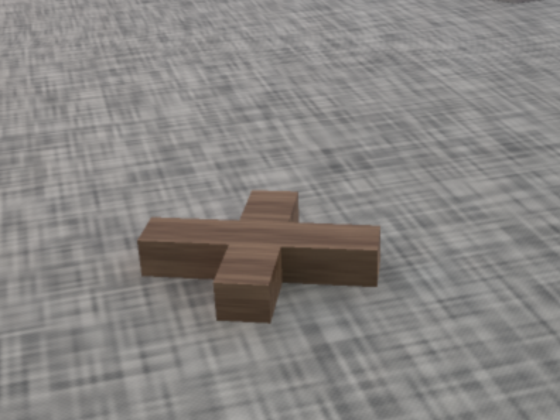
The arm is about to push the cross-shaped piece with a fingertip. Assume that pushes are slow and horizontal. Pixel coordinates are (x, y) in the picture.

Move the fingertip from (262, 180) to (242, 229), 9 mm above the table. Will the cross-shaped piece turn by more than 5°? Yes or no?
Yes
